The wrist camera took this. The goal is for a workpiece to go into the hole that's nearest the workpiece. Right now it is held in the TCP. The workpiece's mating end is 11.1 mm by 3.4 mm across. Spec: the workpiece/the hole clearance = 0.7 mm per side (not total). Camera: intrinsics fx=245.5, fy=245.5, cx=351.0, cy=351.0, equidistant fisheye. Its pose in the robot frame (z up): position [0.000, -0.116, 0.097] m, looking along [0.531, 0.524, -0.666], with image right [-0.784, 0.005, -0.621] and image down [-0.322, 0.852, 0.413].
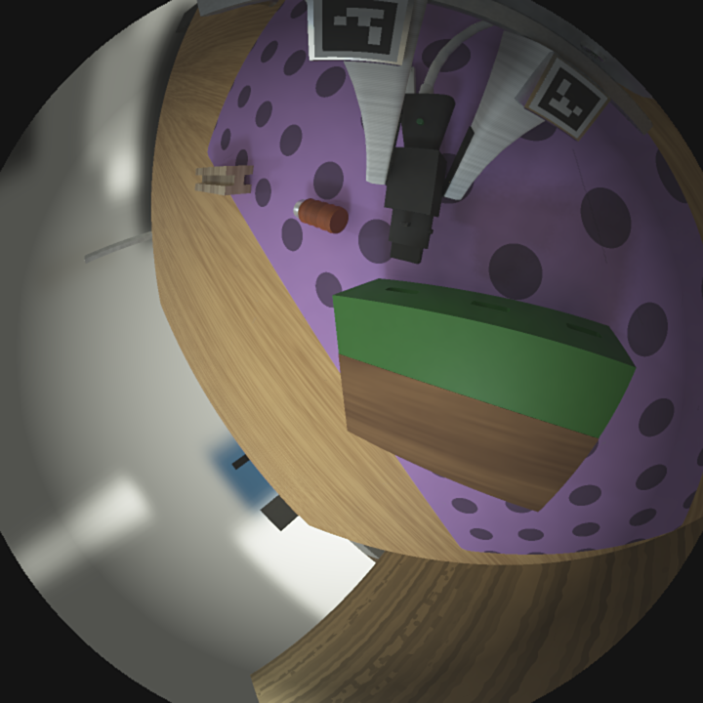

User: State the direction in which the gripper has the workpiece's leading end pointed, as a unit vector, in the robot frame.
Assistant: [0.10, 0.99, 0.03]
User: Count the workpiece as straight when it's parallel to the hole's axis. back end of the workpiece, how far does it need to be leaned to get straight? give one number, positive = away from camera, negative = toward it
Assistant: +3°
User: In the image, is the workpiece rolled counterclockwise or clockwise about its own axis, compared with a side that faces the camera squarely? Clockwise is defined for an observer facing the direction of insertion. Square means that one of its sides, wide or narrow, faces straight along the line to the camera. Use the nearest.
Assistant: clockwise
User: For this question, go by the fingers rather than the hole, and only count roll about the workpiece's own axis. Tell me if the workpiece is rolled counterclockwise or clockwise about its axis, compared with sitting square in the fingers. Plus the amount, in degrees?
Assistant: clockwise, 29 degrees
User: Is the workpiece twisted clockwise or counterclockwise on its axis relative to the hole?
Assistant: counterclockwise
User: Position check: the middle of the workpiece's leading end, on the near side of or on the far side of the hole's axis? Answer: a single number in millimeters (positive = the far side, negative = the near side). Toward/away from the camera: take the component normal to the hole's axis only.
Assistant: +2.8
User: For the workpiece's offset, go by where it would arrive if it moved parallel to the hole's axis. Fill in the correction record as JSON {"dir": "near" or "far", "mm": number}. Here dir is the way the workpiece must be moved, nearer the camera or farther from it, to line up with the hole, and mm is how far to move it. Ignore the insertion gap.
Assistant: {"dir": "near", "mm": 2.8}
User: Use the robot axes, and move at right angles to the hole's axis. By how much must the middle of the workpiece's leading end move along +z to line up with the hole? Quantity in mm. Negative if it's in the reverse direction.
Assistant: +3.0
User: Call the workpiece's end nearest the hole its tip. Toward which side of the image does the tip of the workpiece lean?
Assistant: Left
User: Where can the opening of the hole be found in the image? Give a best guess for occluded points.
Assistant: (402, 290)
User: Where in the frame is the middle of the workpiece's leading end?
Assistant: (405, 260)
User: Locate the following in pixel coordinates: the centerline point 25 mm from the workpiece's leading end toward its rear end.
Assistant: (415, 191)
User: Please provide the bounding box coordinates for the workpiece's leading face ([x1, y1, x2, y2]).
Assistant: [389, 256, 420, 264]
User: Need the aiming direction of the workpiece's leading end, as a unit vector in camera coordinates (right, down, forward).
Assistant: [-0.09, 0.83, 0.55]
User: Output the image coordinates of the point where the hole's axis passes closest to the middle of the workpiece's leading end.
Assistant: (401, 261)
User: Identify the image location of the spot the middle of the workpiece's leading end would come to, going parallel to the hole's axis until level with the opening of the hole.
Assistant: (405, 288)
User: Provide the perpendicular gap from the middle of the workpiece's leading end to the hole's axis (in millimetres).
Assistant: 3.0 mm
